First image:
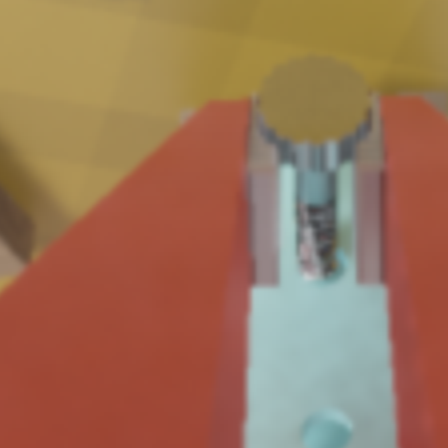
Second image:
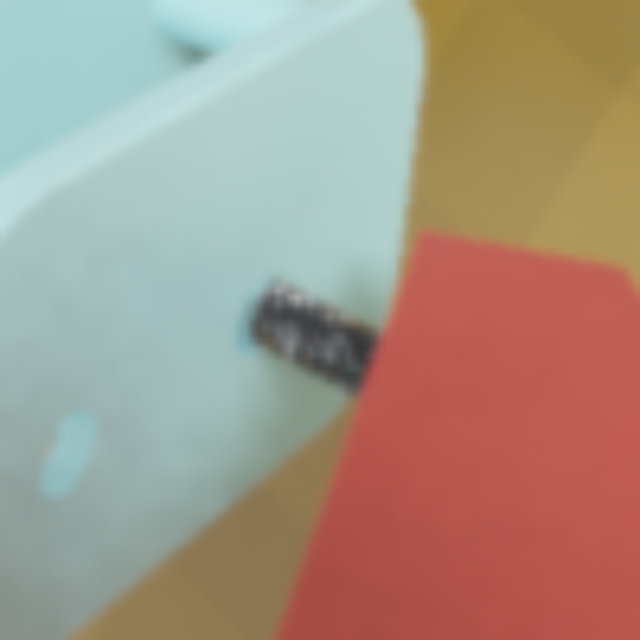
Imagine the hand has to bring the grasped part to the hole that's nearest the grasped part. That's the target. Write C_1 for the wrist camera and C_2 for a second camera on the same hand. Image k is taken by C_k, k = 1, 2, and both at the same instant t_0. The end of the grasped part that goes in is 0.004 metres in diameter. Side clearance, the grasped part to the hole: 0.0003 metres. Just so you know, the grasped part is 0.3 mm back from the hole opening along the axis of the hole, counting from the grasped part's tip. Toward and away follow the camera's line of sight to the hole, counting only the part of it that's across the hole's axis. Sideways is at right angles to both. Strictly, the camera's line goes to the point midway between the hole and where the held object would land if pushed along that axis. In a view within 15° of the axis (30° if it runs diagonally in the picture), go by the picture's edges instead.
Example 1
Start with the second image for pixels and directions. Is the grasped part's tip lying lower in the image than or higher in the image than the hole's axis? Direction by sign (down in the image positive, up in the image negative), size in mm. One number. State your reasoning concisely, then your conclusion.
Tip at (264, 308), hole at (259, 315)
Gap along the axis ≈ 0.3 mm
Pushed straight in, it lands at (260, 306)
Its miss has a component of 7.7 px up in the image
Scale that way ≈ 18.44 px/mm
Offset = 7.7 / 18.44 = 0.4 mm
Answer: -0.4
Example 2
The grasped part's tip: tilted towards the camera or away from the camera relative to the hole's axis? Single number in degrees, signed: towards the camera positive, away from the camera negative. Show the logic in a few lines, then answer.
If it were straight, the grasped part would be seen about 64° from end-on
It's seen about 67° from end-on
Its rear end leans 67 - 64 = 3° away from the camera, so its tip points towards the camera
Answer: 3
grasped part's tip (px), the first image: (317, 263)
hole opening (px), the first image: (323, 264)
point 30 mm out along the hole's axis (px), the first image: (287, 69)
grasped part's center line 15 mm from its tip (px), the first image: (315, 172)
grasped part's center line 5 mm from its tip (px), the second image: (337, 347)
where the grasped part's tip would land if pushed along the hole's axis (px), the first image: (317, 265)
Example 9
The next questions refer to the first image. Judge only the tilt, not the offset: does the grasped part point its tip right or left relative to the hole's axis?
left
